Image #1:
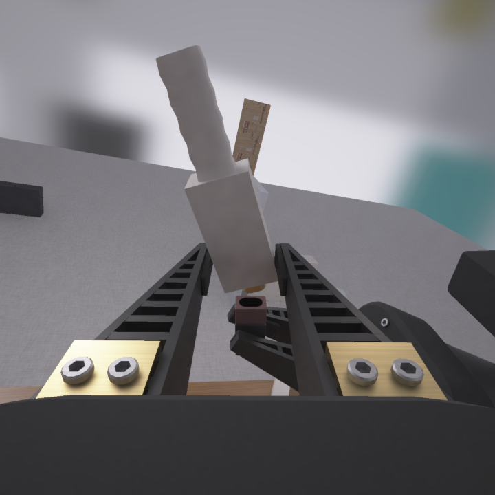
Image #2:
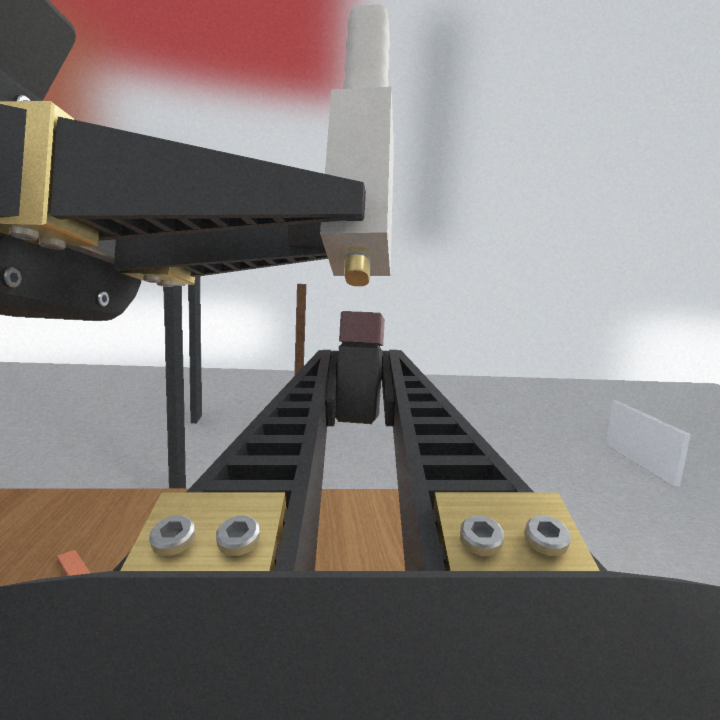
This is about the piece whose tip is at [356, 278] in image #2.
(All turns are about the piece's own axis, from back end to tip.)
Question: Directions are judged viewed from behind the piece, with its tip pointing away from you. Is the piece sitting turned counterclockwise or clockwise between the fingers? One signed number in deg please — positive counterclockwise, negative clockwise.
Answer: +0.4
